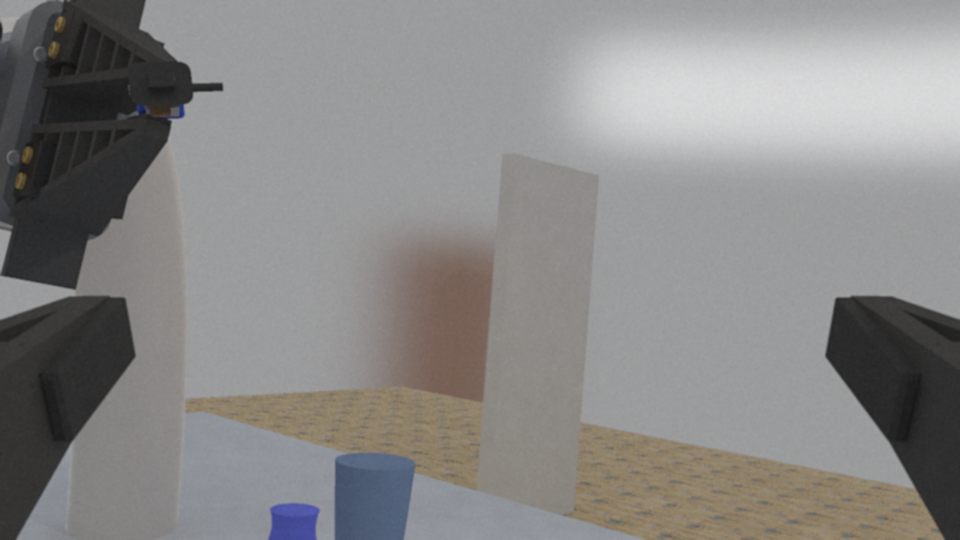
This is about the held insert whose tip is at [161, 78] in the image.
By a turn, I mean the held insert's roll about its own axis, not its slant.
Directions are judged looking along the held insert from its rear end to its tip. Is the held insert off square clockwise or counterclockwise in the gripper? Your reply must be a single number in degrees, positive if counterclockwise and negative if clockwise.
-18

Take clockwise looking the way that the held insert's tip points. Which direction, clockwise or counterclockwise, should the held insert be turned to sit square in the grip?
Counterclockwise

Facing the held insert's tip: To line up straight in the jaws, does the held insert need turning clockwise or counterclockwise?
Clockwise

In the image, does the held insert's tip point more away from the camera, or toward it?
Toward

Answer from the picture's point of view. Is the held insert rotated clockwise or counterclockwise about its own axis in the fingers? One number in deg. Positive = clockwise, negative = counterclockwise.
-18
